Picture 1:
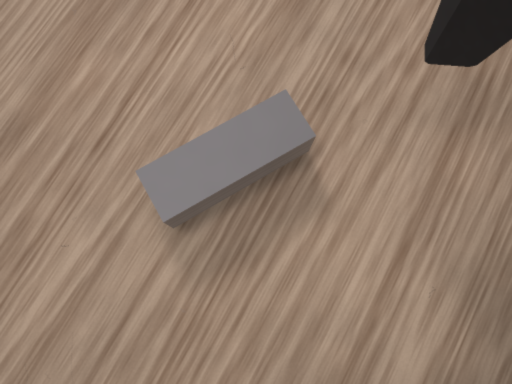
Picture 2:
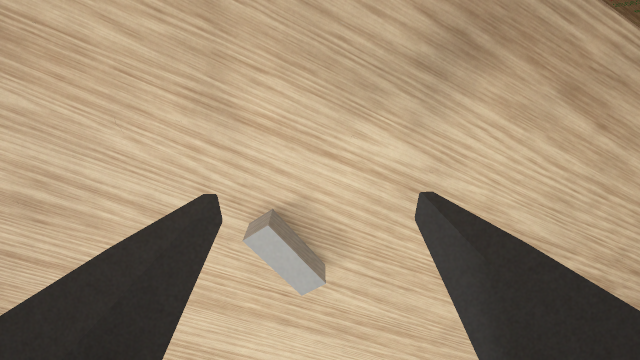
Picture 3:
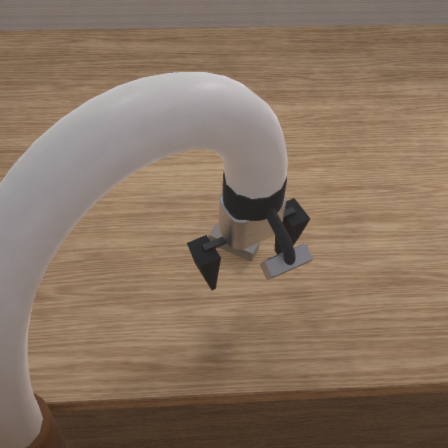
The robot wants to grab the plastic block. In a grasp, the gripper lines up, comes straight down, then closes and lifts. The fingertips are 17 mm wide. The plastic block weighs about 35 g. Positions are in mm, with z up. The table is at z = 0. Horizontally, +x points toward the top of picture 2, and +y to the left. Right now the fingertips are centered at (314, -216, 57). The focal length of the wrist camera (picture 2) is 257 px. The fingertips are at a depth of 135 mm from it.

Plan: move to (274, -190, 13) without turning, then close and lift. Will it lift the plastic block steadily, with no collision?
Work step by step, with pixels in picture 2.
Open fingertips: (213, 220) and (352, 218)
Their height above the table: 13 mm
Way in: clear.
The fingers overlap it by 8 mm from their tips.
They meet a corner or a slope.
That's too steep for friction to hold.
Answer: No
